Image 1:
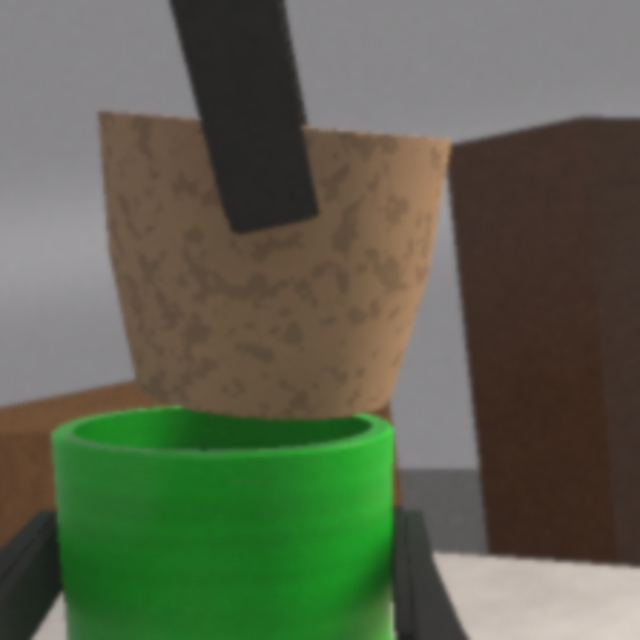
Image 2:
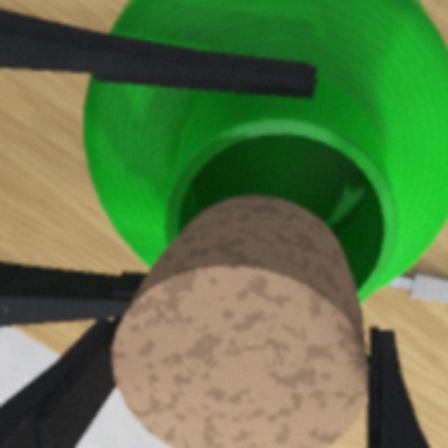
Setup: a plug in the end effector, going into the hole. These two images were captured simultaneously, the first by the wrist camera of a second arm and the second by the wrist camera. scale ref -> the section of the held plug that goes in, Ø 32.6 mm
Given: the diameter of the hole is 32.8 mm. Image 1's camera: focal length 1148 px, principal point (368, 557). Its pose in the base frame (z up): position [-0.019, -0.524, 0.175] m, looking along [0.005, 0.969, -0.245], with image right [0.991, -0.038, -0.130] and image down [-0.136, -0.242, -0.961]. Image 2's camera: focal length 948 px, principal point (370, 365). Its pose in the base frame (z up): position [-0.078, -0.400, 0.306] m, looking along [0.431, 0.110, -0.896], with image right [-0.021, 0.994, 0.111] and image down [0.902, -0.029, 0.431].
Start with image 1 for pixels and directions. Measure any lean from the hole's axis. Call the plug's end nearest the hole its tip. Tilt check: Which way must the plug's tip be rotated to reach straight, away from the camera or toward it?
The tip must be rotated 6° toward the camera.

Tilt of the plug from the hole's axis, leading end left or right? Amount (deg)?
4° left

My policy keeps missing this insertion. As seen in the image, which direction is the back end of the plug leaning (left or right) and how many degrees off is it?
Right, 4 degrees

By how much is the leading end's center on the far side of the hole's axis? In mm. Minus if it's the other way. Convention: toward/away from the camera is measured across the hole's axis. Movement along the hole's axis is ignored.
-3.8

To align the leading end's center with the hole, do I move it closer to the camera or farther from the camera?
farther
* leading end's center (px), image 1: (264, 387)
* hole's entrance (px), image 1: (224, 425)
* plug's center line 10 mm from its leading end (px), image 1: (269, 293)
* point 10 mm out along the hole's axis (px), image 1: (221, 334)
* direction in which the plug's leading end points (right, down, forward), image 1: [-0.08, 0.93, 0.35]
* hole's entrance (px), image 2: (282, 233)
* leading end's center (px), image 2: (261, 273)
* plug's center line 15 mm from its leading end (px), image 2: (250, 327)
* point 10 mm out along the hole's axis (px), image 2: (283, 261)
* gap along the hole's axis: 4.6 mm
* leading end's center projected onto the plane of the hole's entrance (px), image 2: (261, 260)
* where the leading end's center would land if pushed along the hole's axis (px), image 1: (265, 430)
